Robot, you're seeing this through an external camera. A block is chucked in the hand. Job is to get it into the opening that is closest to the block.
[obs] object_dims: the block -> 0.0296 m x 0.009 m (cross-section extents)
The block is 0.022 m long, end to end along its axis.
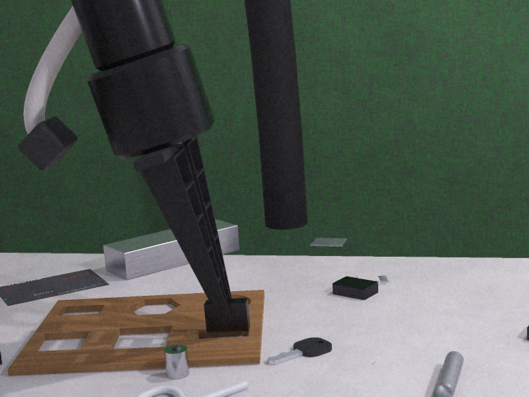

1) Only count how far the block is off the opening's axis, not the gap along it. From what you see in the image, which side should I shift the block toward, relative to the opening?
The left

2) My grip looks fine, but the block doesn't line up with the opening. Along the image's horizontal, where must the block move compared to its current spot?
To the left of it.

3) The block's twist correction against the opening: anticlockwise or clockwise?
The twist correction is anticlockwise.
